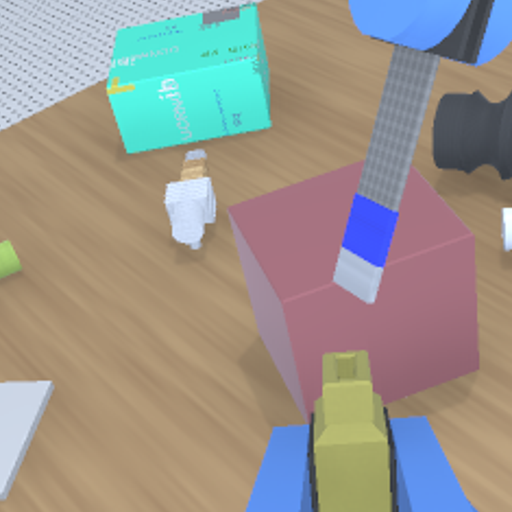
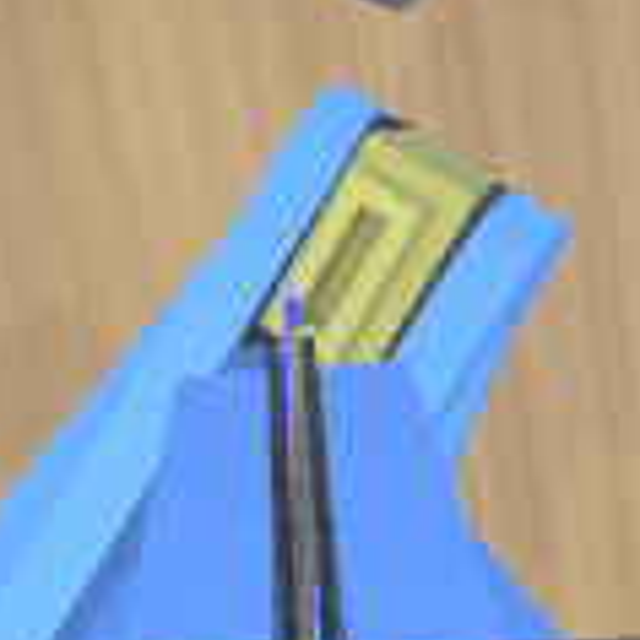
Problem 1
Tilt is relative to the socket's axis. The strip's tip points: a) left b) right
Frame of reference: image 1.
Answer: a
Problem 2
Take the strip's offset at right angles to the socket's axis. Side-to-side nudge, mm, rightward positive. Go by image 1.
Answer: -1.4 mm
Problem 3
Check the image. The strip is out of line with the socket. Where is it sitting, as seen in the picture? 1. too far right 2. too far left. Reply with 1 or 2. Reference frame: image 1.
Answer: 1
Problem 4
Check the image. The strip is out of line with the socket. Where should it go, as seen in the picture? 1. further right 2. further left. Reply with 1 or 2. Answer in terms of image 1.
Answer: 2
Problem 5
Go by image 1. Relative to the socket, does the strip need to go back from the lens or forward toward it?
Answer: Back from the lens, 3.7 mm.
